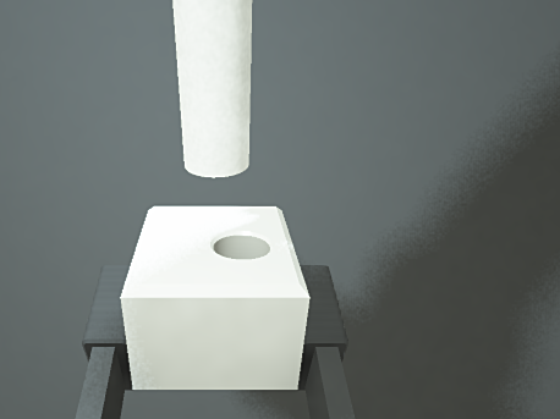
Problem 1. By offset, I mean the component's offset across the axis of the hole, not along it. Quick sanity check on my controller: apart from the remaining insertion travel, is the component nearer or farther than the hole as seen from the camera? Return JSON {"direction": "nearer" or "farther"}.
{"direction": "nearer"}

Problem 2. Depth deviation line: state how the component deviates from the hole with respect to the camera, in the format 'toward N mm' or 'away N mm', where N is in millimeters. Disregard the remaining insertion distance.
toward 3.0 mm

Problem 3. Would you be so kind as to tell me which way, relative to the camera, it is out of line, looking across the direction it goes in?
Toward the camera

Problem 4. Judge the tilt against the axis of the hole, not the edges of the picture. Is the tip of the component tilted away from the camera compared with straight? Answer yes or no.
yes

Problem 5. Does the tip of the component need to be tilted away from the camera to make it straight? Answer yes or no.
no

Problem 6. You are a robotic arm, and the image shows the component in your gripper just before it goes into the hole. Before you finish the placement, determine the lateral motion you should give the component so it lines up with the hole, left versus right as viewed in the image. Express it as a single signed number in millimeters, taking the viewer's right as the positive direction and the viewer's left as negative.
+4.6 mm
